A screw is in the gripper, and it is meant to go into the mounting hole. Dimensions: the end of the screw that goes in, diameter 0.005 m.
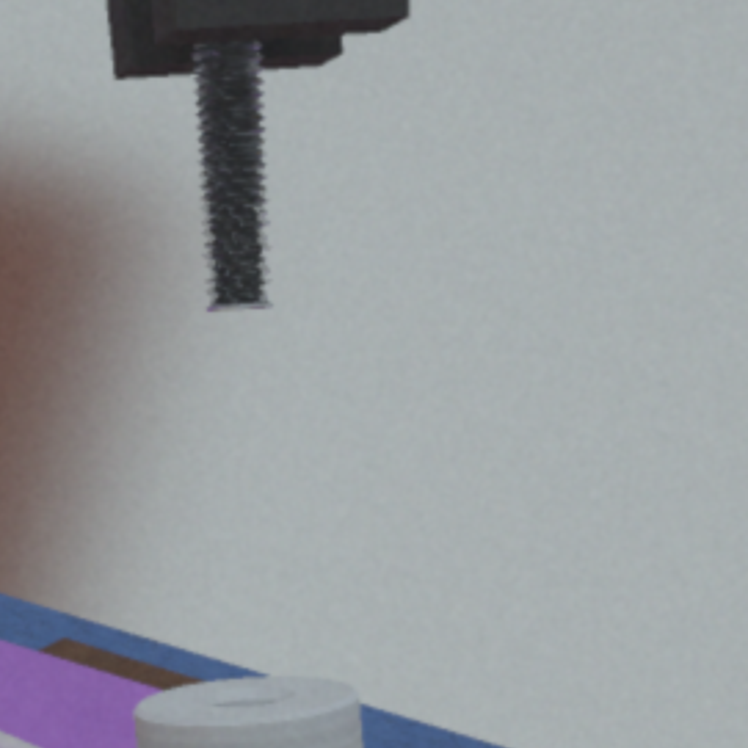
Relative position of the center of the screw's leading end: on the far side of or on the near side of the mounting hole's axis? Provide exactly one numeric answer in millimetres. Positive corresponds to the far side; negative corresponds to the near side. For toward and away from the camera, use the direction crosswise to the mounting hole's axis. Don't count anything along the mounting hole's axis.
-0.1
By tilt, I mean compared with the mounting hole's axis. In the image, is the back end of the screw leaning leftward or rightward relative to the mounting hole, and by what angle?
Rightward, 2°
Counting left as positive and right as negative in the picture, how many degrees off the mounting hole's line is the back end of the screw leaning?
-2°
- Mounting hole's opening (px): (245, 696)
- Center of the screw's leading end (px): (239, 309)
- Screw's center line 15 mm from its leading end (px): (229, 89)
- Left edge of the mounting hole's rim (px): (205, 699)
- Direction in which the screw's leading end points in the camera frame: [0.06, 0.98, 0.18]
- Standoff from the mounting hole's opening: 27.9 mm
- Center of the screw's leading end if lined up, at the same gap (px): (215, 311)
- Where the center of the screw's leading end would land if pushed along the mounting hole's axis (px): (268, 695)
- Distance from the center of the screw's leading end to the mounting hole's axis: 1.7 mm
